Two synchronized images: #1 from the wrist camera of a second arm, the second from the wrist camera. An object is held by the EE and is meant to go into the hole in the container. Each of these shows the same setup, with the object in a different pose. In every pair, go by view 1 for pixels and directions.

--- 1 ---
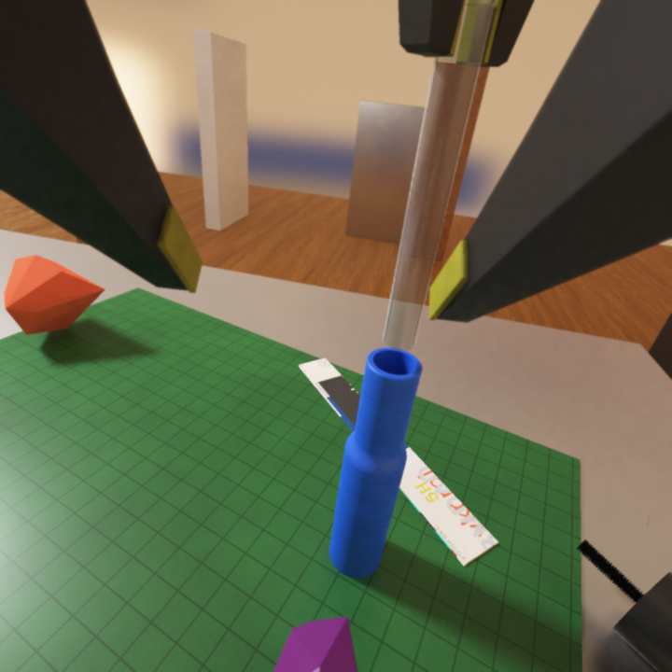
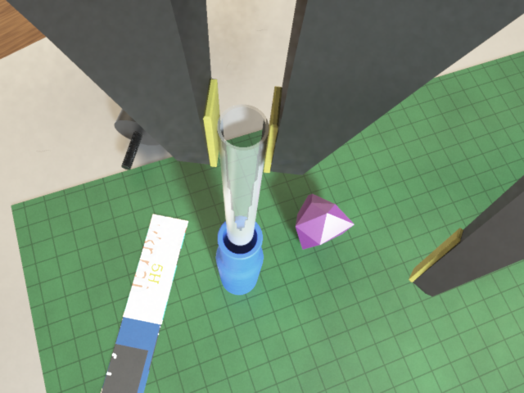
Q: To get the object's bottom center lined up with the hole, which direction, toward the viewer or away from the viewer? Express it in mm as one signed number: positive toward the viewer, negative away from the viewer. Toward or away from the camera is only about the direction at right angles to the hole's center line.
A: 0
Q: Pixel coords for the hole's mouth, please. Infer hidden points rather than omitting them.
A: (394, 362)

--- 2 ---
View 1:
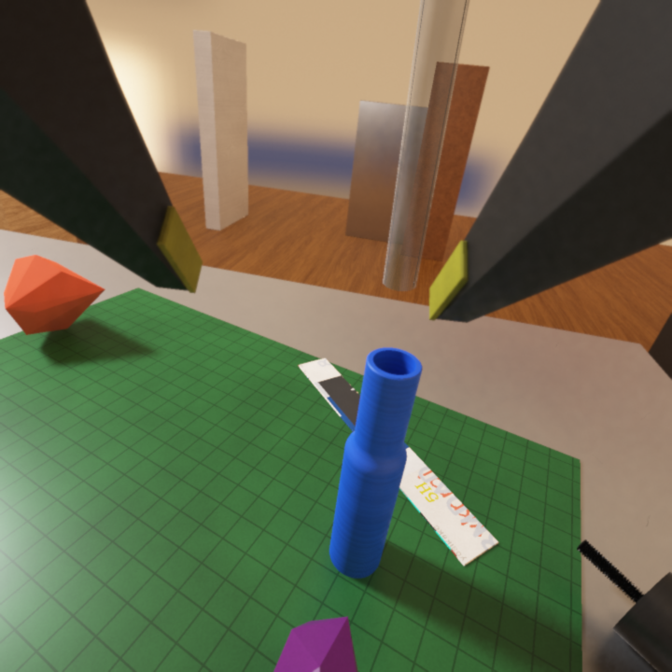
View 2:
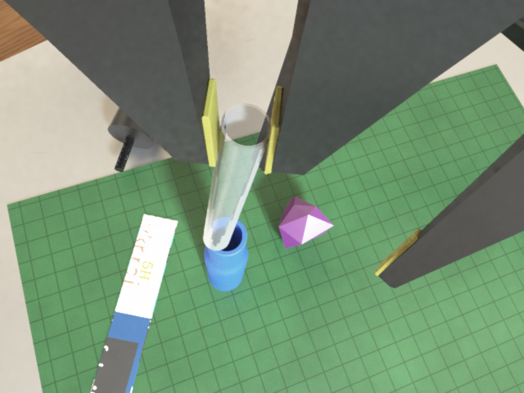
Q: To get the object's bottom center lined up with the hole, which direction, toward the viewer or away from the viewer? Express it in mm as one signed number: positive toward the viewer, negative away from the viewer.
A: +6
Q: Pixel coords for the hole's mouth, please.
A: (394, 362)

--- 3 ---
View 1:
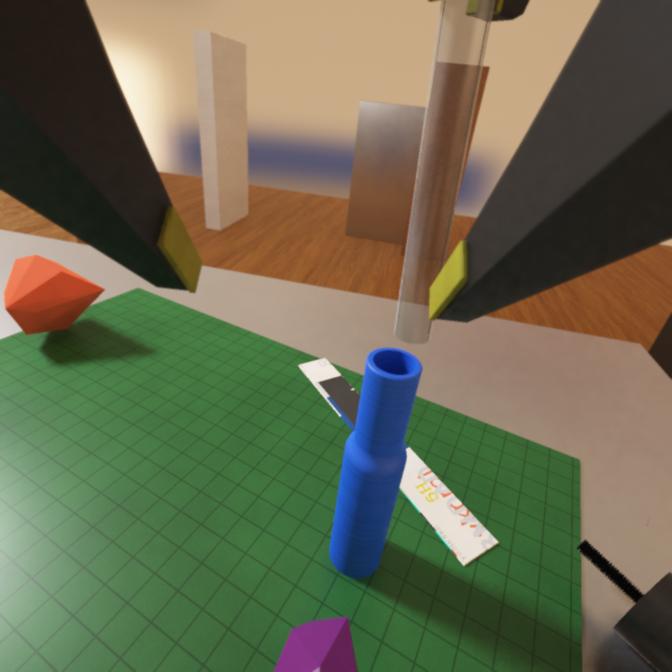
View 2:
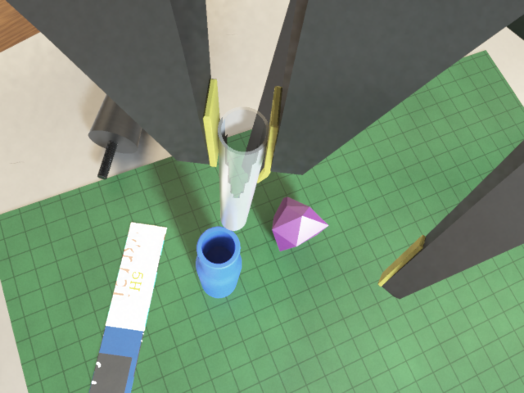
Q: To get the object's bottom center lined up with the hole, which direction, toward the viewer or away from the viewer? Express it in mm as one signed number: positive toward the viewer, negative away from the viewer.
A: -9
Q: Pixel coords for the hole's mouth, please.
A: (394, 362)

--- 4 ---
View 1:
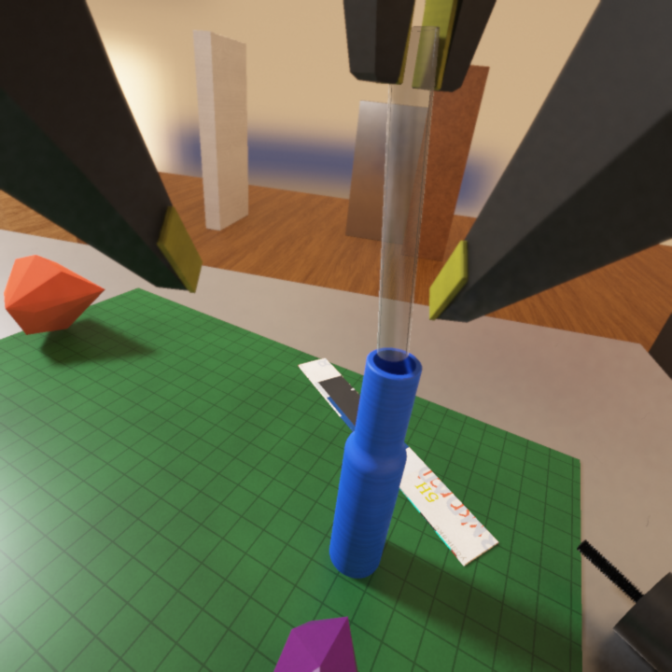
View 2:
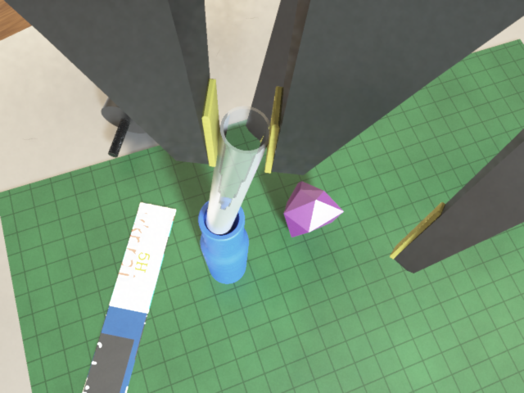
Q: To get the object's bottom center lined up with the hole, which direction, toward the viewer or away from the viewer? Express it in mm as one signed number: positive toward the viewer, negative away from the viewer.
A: +2
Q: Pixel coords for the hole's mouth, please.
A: (394, 362)

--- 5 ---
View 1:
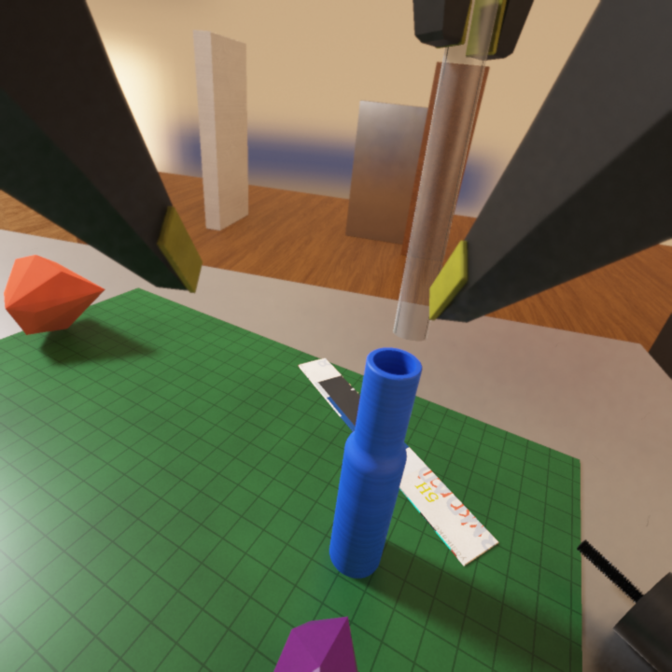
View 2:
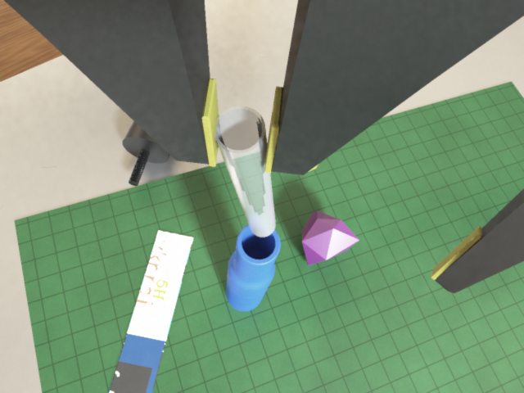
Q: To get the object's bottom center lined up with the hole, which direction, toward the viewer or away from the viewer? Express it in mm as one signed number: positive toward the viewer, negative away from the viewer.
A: -2
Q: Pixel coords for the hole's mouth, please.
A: (394, 362)
